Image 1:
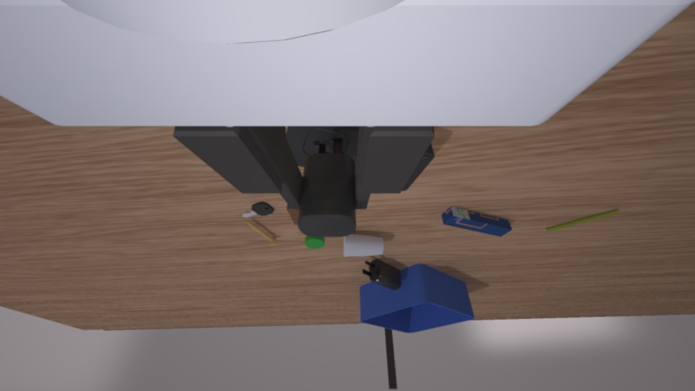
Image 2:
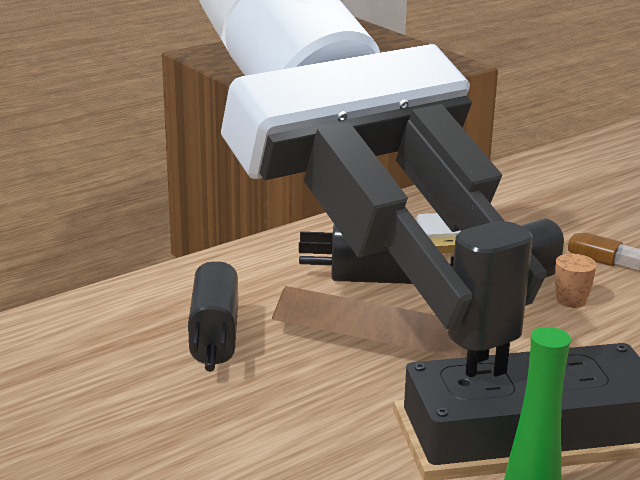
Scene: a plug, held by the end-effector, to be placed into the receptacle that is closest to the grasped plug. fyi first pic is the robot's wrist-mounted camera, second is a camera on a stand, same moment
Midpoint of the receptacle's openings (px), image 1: (325, 145)
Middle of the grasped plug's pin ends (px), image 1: (330, 145)
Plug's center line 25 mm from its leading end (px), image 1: (329, 172)
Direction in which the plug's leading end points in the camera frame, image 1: [0.00, -0.79, 0.61]
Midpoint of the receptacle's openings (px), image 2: (477, 380)
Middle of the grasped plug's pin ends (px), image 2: (481, 371)
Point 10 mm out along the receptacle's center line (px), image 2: (479, 361)
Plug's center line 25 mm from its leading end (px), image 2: (486, 321)
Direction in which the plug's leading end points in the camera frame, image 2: [-0.02, 0.90, 0.45]
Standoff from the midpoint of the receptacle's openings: 0.2 cm
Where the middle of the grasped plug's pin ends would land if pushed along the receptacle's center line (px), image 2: (481, 375)
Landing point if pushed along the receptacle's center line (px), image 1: (331, 143)
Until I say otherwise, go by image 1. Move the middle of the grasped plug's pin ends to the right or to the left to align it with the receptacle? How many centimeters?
Left, 0.4 cm
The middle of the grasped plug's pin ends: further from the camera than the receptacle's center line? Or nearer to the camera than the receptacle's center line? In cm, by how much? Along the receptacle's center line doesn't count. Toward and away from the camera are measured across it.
Nearer, 0.3 cm
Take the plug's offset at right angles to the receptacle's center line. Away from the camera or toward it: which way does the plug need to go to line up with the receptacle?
away
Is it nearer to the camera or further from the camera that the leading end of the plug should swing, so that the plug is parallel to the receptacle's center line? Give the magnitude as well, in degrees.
0 deg
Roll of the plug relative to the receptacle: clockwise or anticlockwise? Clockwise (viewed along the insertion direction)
Anticlockwise
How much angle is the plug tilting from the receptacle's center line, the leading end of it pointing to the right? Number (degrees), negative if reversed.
0
